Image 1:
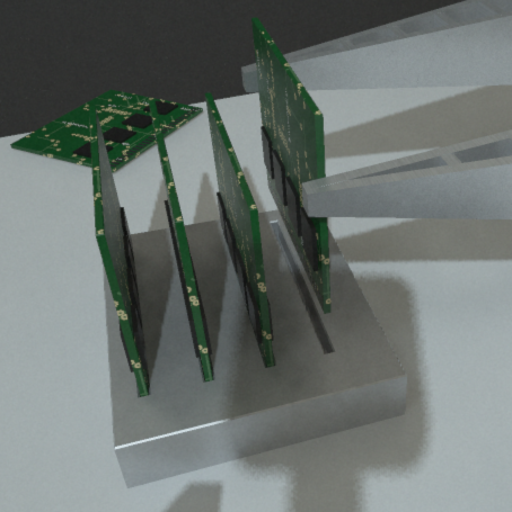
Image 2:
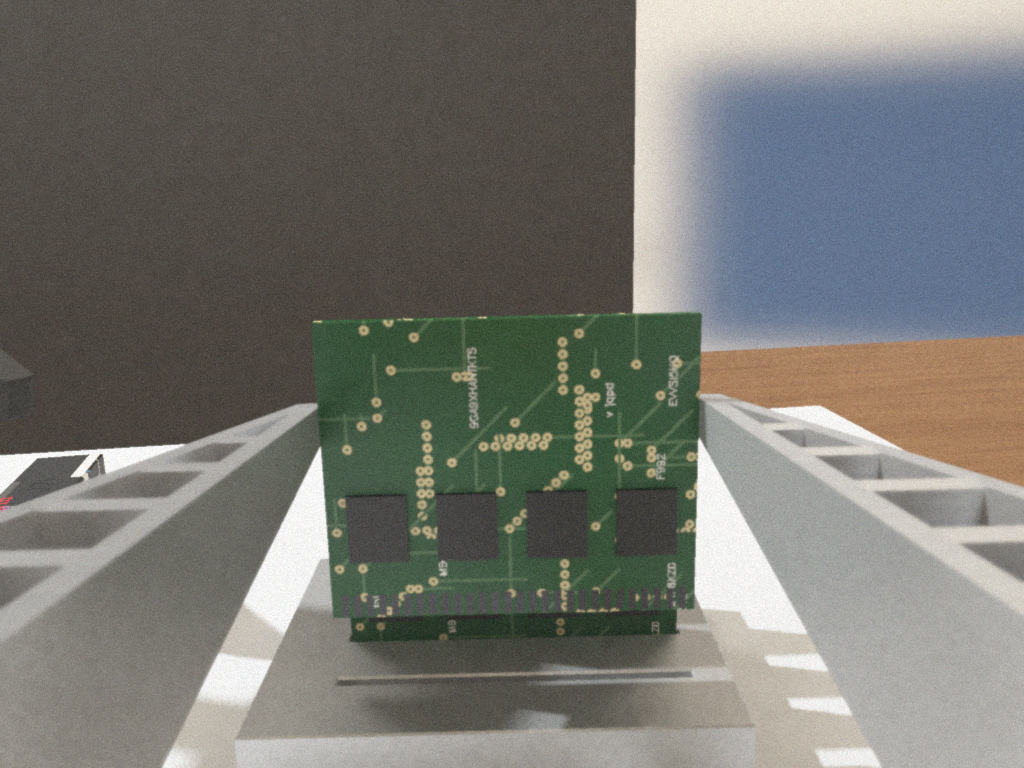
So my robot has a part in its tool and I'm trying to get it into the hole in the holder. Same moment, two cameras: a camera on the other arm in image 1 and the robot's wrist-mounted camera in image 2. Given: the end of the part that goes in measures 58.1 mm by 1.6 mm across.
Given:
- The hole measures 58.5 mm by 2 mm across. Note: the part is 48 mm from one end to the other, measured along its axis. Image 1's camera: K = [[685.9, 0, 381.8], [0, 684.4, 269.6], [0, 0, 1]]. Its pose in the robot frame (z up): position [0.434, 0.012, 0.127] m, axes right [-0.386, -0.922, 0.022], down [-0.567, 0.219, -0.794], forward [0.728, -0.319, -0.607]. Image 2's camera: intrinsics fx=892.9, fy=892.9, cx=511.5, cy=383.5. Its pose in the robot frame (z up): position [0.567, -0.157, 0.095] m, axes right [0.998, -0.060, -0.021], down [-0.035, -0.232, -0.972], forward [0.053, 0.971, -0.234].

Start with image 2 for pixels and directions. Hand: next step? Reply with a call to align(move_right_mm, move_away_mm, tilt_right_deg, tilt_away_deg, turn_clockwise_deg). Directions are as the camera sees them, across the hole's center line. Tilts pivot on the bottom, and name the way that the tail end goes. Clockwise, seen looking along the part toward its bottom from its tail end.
align(0.0, 0.0, 0, 0, 0)
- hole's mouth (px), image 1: (298, 278)
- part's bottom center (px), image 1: (295, 242)
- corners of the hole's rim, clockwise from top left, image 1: (271, 222), (277, 221), (333, 349), (324, 351)
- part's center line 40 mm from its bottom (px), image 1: (284, 95)
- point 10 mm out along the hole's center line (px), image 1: (296, 248)
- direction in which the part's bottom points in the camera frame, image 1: [-0.02, 0.79, 0.61]
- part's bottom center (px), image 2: (513, 611)
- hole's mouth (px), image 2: (515, 677)
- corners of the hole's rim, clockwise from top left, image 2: (341, 677), (688, 669), (691, 676), (339, 684)
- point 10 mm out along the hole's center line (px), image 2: (514, 621)
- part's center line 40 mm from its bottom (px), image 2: (508, 370)
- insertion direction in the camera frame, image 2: [0.02, 0.97, 0.23]
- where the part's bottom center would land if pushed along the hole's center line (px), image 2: (515, 676)
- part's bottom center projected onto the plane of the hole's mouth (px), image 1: (298, 278)
